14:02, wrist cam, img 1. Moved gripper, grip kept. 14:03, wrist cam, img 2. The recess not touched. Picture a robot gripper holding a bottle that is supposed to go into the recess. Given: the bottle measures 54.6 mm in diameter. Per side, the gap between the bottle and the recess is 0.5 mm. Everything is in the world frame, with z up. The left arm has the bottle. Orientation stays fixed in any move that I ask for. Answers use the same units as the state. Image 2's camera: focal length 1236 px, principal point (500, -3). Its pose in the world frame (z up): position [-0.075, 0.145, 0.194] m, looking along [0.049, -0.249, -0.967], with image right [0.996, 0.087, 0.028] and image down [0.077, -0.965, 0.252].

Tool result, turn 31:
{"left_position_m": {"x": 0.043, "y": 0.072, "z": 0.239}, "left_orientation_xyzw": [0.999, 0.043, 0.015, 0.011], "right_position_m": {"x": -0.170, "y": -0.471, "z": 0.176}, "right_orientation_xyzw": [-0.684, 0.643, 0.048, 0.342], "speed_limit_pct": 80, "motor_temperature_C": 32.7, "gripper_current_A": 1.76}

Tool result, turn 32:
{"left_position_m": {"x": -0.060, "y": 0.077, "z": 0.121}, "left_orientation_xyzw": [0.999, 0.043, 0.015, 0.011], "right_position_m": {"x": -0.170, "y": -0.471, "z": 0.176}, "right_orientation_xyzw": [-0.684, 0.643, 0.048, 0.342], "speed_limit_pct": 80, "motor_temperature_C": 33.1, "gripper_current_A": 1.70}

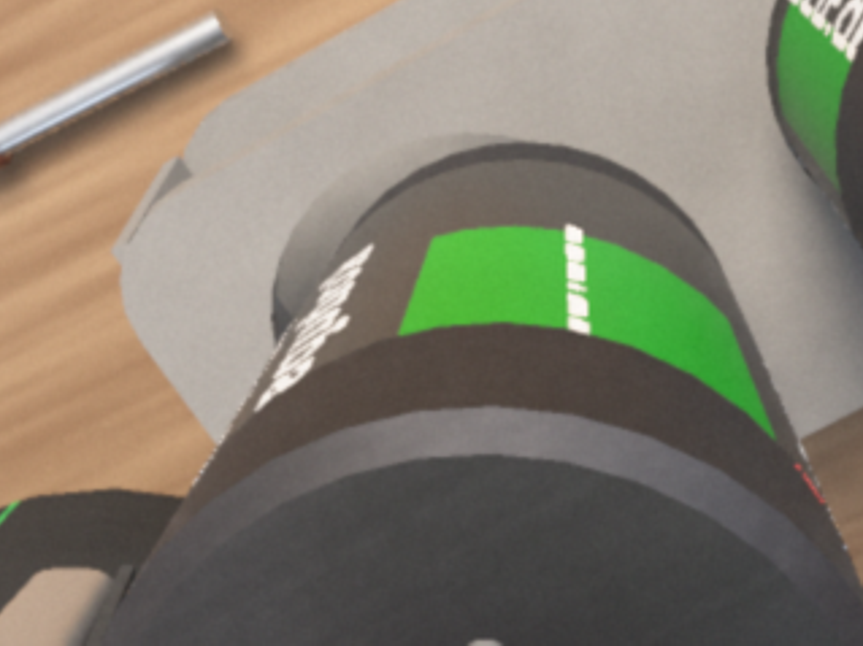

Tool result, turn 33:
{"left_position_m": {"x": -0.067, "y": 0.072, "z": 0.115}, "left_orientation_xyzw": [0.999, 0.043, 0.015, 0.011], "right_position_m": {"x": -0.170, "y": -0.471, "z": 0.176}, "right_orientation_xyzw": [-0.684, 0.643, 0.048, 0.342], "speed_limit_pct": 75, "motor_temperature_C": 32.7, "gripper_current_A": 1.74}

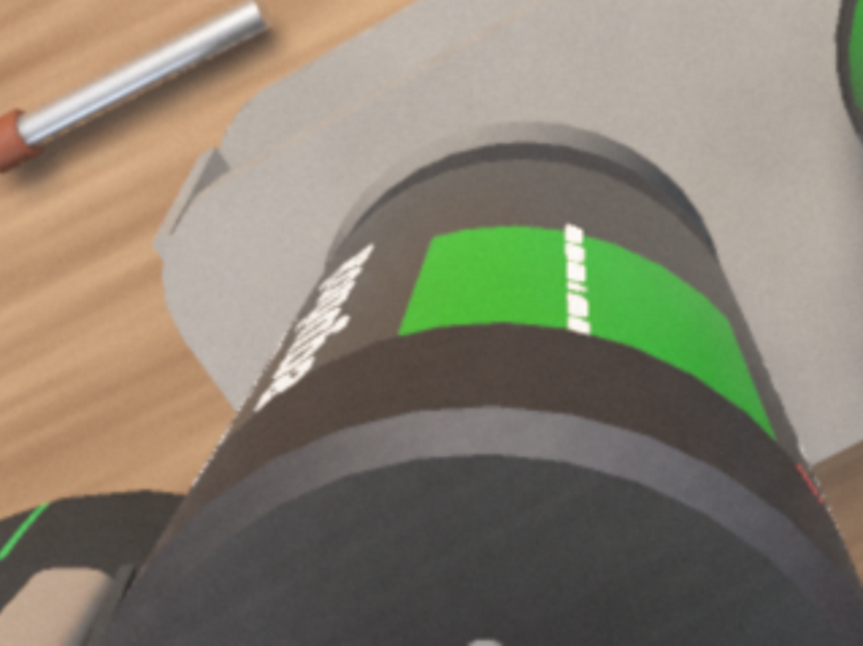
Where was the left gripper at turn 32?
{"x": -0.060, "y": 0.077, "z": 0.121}
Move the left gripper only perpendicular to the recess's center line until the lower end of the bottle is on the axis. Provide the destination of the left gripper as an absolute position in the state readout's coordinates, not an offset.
{"x": -0.067, "y": 0.072, "z": 0.115}
